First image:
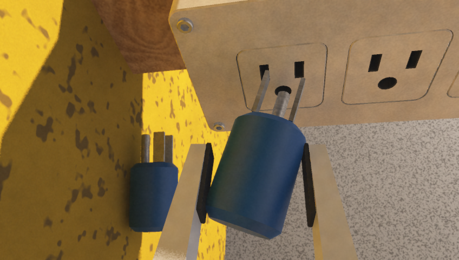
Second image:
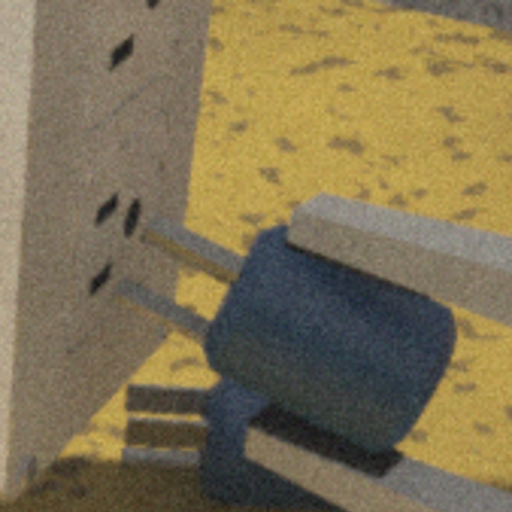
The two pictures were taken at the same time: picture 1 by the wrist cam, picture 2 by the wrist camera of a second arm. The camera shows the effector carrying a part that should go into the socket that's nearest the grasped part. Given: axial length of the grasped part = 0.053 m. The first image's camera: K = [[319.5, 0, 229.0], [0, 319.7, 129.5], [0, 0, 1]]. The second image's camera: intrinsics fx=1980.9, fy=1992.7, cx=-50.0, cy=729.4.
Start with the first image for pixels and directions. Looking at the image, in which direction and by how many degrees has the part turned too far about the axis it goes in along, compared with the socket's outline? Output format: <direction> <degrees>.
clockwise 5
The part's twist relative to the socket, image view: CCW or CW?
CW
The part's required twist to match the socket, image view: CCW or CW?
CCW
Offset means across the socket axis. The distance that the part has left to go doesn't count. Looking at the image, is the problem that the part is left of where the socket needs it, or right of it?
It's right of it.
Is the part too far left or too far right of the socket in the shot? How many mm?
Right, 0.8 mm
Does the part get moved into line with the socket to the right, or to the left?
left
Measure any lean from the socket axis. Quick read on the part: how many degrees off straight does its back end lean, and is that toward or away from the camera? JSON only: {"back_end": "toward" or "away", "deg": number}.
{"back_end": "away", "deg": 12}
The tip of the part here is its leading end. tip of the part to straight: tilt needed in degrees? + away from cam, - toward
+12°
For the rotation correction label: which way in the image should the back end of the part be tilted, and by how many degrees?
Right, 18°
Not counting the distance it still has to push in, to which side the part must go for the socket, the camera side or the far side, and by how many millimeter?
To the far side, 2.6 mm.
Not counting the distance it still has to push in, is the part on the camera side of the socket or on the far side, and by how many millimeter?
On the camera side, 2.6 mm.
